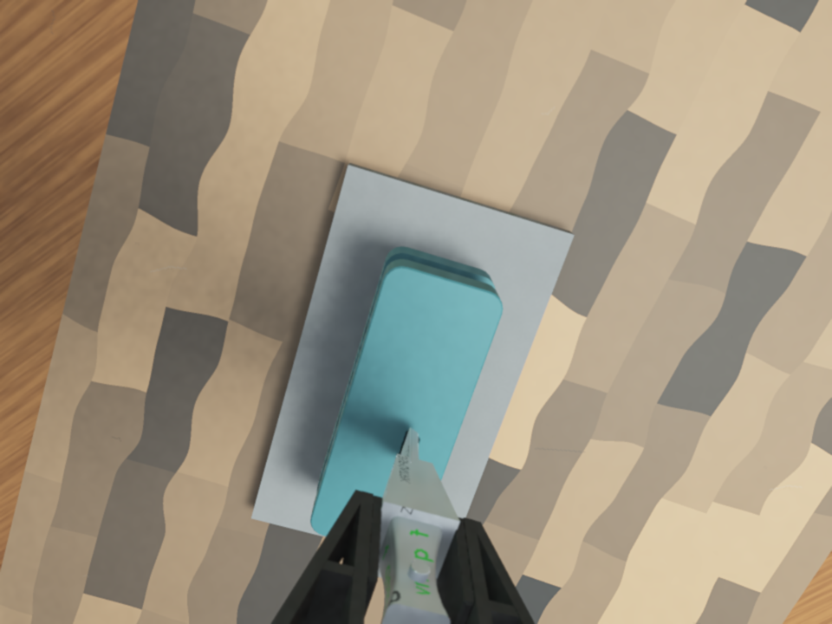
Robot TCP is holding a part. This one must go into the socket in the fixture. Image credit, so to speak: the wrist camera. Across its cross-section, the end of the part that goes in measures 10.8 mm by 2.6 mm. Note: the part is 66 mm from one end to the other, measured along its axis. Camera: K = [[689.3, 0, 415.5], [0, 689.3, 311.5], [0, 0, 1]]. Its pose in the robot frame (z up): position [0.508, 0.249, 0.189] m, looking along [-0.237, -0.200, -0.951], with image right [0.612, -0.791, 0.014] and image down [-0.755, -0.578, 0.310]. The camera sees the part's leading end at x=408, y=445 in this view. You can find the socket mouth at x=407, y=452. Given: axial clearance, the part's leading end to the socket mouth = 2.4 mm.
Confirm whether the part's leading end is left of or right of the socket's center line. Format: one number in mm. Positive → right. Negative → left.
+0.3
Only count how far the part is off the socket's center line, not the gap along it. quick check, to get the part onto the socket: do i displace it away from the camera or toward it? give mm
away from the camera, 3.2 mm
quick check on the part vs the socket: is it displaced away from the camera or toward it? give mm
toward the camera, 3.2 mm
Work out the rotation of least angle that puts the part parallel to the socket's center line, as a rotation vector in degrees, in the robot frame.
[0, 0, 0]
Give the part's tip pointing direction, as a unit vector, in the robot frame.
[0.00, 0.00, -1.00]
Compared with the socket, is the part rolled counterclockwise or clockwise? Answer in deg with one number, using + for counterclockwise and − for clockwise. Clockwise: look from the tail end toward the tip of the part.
0
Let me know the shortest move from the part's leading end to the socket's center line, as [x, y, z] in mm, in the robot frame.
[-2.7, -1.7, 0.0]
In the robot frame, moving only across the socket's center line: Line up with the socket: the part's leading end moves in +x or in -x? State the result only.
-x
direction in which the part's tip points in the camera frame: [-0.01, -0.31, 0.95]
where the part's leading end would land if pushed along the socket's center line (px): x=408, y=441
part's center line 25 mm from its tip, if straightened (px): x=409, y=500
